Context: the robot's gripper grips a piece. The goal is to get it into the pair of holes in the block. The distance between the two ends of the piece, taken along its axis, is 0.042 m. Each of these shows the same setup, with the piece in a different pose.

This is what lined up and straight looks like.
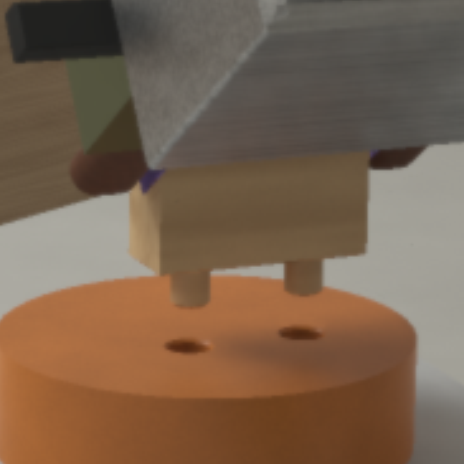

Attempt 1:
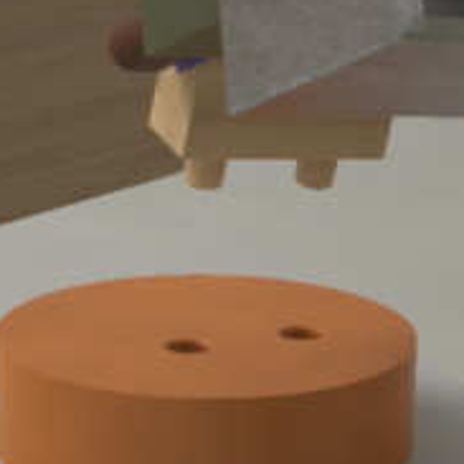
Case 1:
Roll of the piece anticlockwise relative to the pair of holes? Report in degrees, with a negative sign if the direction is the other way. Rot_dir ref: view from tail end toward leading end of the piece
2
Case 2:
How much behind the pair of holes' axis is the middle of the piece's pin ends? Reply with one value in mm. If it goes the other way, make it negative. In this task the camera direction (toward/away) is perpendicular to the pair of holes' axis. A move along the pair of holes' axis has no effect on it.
-3
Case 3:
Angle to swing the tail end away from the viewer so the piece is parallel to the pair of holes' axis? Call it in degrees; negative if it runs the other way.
8
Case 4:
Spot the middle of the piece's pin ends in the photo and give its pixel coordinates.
(257, 183)
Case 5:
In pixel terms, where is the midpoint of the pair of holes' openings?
(245, 339)

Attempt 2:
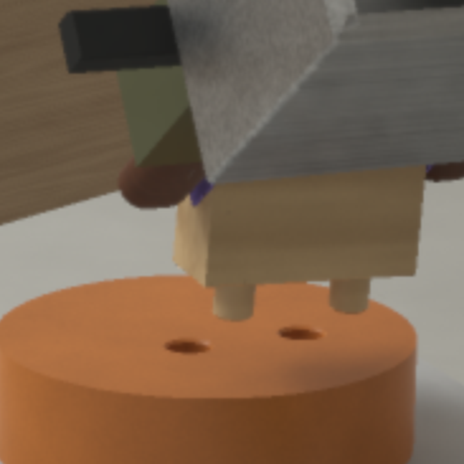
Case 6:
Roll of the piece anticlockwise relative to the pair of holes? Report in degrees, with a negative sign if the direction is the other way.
0
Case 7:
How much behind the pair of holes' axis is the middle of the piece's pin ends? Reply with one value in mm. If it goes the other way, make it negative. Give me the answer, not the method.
-16
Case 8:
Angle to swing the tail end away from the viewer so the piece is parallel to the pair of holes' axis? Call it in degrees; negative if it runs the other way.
2
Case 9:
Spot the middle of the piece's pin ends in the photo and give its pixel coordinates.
(290, 312)
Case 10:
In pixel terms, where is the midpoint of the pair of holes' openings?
(245, 339)

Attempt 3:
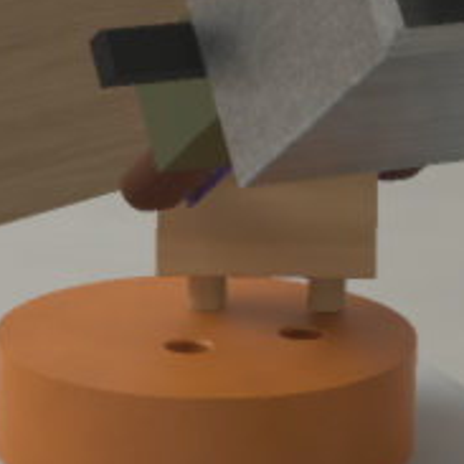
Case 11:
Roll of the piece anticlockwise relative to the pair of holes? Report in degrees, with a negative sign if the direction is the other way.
-26
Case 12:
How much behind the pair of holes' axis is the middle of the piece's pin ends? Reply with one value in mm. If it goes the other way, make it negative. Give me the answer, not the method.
19
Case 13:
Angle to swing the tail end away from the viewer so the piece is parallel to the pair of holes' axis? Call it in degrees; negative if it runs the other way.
0
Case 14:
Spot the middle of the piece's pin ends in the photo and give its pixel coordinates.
(266, 308)
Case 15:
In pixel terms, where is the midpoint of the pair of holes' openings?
(245, 339)

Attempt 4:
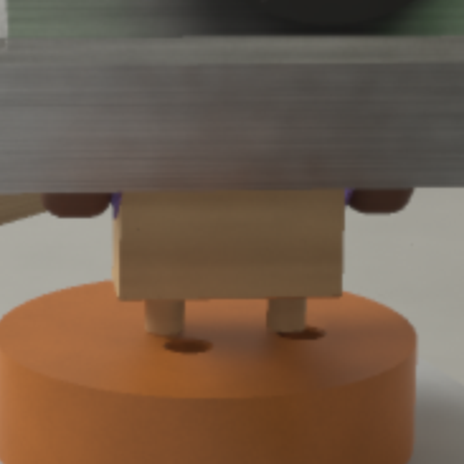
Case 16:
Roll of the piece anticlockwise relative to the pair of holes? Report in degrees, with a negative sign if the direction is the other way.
-17
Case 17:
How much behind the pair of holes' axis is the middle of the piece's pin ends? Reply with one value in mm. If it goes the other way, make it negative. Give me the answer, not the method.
5
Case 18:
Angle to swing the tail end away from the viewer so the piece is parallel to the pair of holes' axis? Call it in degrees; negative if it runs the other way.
0
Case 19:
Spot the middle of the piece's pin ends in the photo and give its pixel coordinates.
(225, 330)
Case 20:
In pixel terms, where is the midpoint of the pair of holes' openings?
(245, 339)

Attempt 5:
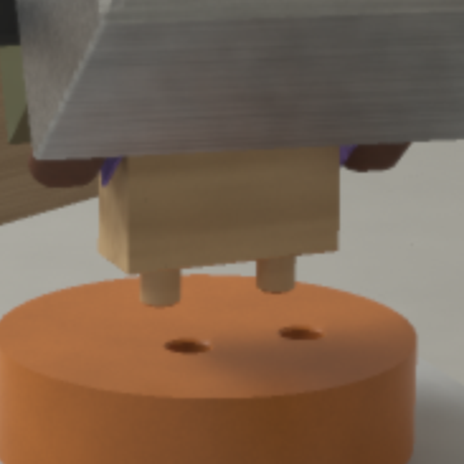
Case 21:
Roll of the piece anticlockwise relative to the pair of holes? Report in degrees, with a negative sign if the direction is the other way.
-1
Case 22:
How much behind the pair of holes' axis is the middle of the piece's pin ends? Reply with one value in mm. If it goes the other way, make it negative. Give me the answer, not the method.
-5
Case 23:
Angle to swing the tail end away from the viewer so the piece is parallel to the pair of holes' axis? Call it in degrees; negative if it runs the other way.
0
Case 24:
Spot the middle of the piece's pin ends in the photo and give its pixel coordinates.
(218, 295)
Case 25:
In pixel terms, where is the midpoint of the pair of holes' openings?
(245, 339)

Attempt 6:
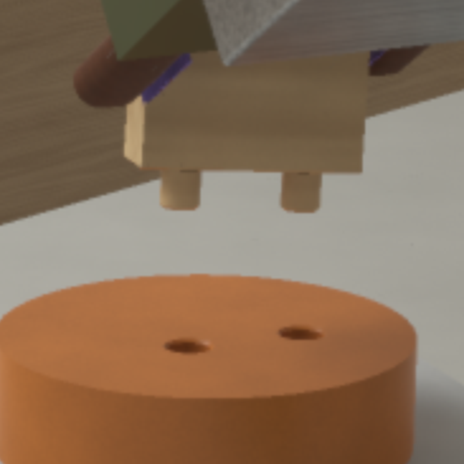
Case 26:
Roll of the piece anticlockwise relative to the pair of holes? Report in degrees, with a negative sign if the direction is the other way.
-10
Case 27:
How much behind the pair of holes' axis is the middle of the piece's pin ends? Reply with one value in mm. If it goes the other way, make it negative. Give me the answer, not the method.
-1
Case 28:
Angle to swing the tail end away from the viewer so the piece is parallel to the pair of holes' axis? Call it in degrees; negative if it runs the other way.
-6
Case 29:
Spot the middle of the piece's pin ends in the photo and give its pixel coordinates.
(239, 209)
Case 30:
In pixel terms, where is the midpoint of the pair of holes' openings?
(245, 339)
